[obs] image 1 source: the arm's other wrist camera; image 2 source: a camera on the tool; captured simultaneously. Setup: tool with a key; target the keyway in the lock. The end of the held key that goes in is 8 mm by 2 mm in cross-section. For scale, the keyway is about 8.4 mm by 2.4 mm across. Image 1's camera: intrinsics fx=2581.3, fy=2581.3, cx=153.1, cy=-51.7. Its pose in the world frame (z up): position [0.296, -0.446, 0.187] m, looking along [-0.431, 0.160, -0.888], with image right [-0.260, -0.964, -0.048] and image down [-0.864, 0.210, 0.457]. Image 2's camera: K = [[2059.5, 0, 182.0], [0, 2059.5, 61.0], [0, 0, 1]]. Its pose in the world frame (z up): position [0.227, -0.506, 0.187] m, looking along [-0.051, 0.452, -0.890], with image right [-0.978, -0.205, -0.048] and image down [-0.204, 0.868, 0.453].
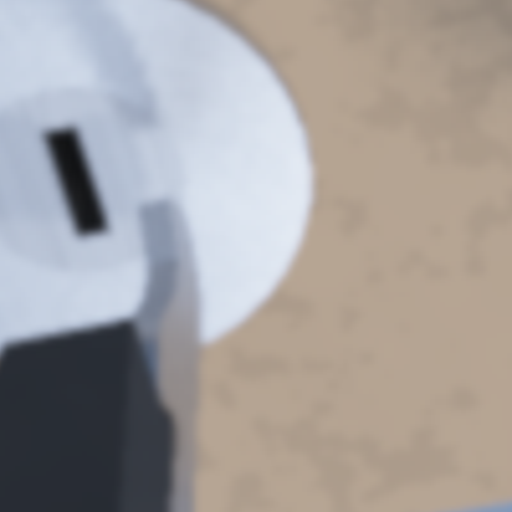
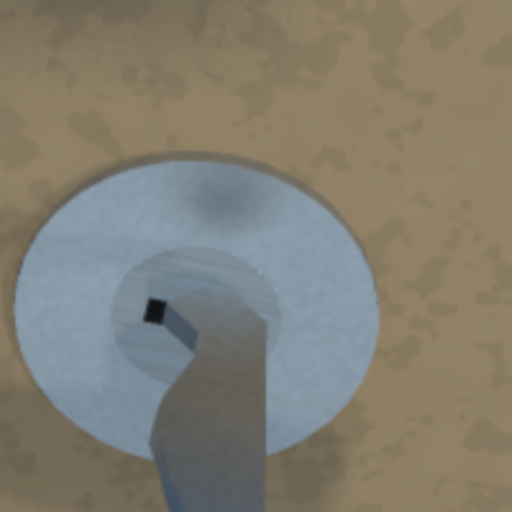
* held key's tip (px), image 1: (171, 224)
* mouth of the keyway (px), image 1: (76, 181)
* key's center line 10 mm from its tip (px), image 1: (165, 320)
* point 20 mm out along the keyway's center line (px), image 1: (50, 370)
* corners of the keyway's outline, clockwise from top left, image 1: (40, 131), (77, 123), (112, 231), (76, 238)
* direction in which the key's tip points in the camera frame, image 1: [0.04, -0.46, 0.89]
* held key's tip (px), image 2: (214, 300)
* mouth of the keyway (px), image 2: (195, 319)
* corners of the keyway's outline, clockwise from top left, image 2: (148, 297), (249, 317), (242, 341), (142, 321)
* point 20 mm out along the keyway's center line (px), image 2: (184, 474)
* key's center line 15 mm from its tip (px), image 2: (208, 418)
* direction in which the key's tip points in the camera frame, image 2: [0.04, -0.45, 0.89]
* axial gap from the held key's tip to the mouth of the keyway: 6.6 mm
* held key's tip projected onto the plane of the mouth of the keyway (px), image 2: (216, 254)
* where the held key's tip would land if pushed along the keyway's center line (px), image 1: (176, 166)
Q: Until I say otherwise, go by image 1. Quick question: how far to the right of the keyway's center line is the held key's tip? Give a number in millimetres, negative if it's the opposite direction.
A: +6.2
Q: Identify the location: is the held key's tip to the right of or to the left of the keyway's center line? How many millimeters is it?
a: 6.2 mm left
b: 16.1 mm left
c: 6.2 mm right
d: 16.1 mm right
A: c
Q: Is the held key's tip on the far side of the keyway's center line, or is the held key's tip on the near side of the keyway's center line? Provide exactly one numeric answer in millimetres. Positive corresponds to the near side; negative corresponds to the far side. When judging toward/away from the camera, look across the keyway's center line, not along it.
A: +1.9
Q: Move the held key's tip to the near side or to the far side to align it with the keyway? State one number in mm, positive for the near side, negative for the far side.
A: -1.9
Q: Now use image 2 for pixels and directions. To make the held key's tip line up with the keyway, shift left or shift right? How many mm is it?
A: 1.3 mm left
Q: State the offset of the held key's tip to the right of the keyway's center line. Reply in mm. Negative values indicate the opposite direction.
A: +1.3
